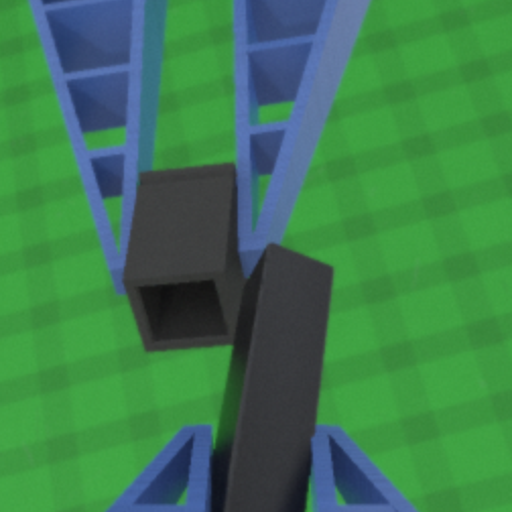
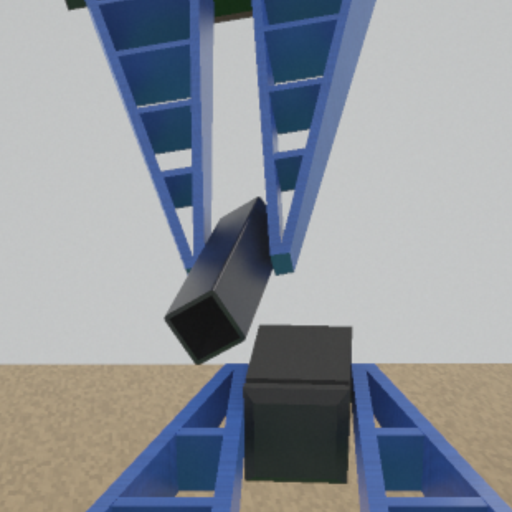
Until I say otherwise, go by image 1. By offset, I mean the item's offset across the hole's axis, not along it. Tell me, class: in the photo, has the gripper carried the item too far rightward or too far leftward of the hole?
It has carried it too far rightward.

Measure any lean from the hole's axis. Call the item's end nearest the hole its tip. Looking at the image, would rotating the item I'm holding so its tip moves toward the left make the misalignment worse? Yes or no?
No

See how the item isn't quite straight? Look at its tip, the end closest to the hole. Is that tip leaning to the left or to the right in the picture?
Right

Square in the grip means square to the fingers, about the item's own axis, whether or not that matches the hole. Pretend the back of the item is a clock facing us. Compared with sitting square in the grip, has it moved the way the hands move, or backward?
It has moved the way the hands move, 23°.

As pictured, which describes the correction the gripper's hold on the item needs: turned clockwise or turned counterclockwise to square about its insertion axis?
It needs to be turned counterclockwise.

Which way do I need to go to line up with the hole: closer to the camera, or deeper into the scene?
Deeper into the scene.

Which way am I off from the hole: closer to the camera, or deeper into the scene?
Closer to the camera.

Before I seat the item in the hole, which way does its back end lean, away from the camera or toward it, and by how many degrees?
Toward the camera, by 2 degrees.

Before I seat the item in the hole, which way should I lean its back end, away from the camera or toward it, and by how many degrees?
Away from the camera, by 2 degrees.

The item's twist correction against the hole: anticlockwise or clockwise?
The twist correction is anticlockwise.

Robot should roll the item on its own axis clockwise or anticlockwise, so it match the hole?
anticlockwise

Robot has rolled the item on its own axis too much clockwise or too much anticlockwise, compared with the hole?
clockwise
